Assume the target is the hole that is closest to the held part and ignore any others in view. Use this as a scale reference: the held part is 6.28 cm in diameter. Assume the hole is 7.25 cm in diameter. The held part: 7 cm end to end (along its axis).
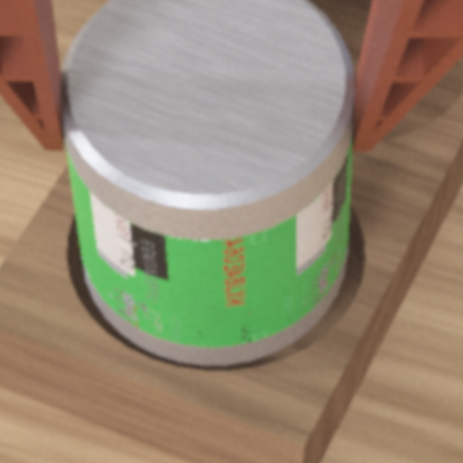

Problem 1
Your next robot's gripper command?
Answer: Tilt the held part's tail end 2.2° right and 6.5° away from the camera, pivoting on its bottom. Shift the held part 6.0 mm away from the camera. Then guide it straight in.
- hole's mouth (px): [216, 248]
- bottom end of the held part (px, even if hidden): [214, 254]
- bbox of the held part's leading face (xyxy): [92, 152, 337, 361]
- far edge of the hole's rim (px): [219, 136]
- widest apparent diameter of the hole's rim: 299 px
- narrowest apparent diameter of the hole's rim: 233 px
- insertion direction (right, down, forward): [-0.02, 0.61, 0.79]
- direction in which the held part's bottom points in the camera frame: [0.02, 0.51, 0.86]
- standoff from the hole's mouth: 5.5 mm
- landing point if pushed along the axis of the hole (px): [214, 268]
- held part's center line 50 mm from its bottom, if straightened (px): [218, 113]
